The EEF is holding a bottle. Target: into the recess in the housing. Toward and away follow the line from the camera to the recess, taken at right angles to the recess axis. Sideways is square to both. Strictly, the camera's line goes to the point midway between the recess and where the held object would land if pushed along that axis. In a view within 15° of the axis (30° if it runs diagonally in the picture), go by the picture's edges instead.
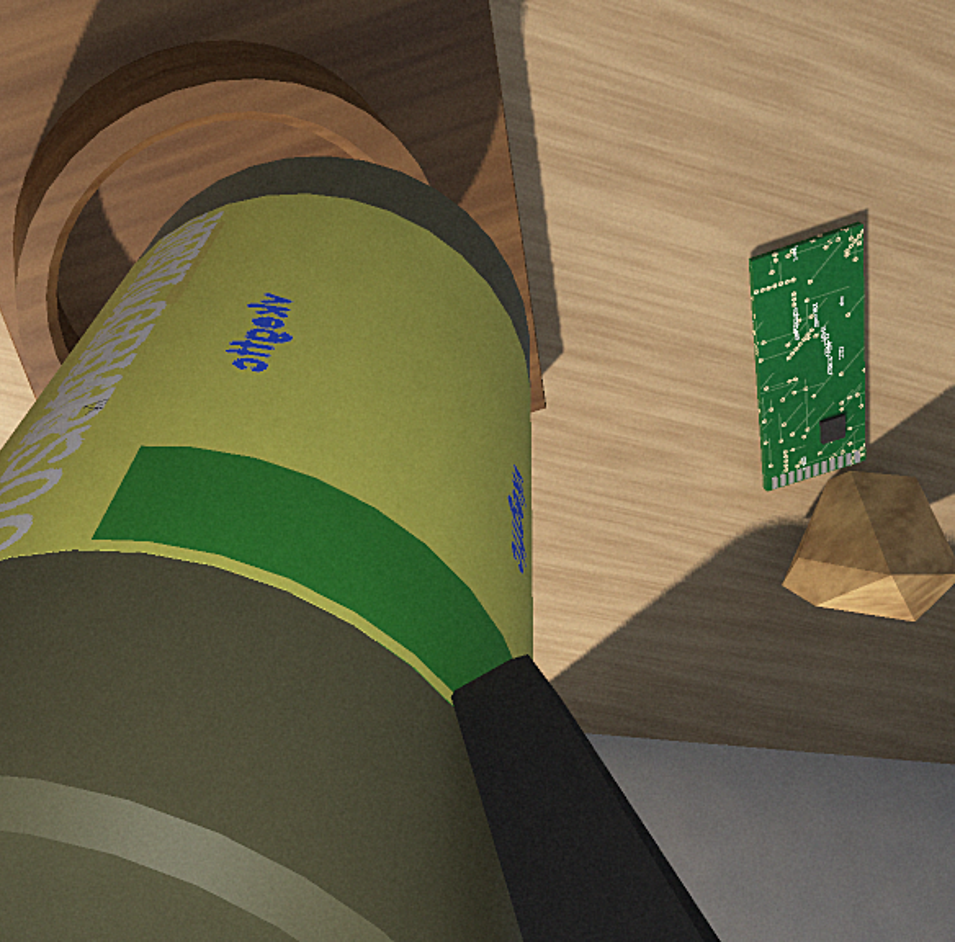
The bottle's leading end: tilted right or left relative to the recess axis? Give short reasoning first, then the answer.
Leading end at (319, 350)
50 mm back along its center line: (258, 537)
If it were straight, that would be at (422, 559)
The difference has a component of 140.7 px left
At about 9.27 px/mm, that's 140.7 / 9.27 = 15.2 mm
Its rear end leans asin(15.2 / 50) = 18° that way, so its leading end points right
So: Right
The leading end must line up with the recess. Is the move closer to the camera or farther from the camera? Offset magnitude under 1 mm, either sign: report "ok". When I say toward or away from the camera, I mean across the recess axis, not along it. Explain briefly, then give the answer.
Leading end at (319, 350), recess at (233, 297)
Gap along the axis ≈ 53.5 mm
Pushed straight in, it lands at (252, 212)
Its miss has a component of 69.7 px closer to the camera
Scale that way ≈ 5.05 px/mm
Offset = 69.7 / 5.05 = 13.8 mm
So: Farther
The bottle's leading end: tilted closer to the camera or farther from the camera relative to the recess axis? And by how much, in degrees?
Farther, 11°
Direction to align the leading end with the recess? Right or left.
Left
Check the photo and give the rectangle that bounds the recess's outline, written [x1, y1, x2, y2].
[57, 123, 406, 447]
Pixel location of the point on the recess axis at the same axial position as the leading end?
(293, 449)
